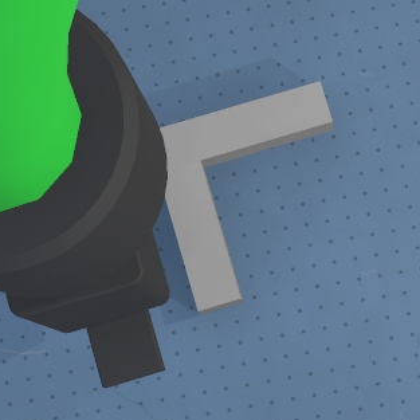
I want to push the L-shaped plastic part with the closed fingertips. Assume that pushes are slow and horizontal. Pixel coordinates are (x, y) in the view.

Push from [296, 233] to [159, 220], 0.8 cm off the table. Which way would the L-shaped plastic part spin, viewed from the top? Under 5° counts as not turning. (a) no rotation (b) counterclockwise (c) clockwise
c
